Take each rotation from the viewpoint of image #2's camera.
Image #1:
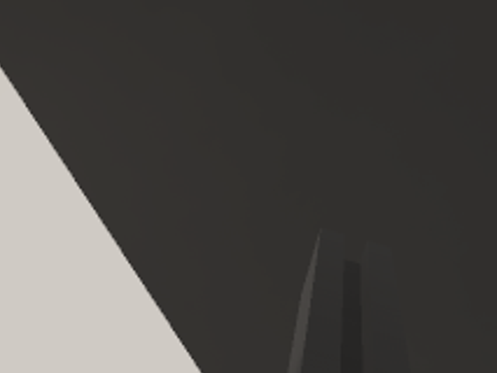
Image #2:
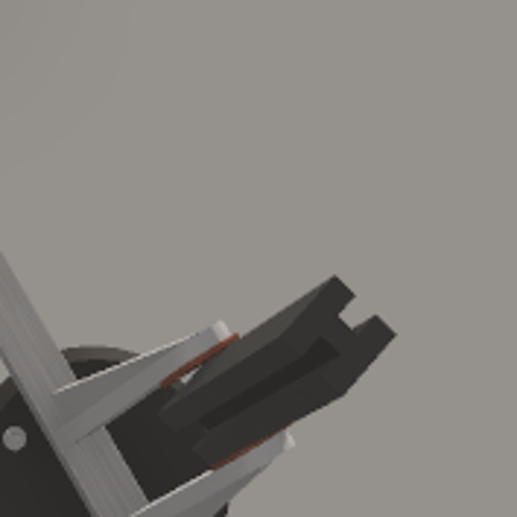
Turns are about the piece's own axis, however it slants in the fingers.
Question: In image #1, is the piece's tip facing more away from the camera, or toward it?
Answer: Away
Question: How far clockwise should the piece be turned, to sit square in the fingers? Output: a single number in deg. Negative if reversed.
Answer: 16
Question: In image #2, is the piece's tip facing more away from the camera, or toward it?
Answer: Toward
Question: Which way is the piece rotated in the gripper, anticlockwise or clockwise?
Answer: Anticlockwise
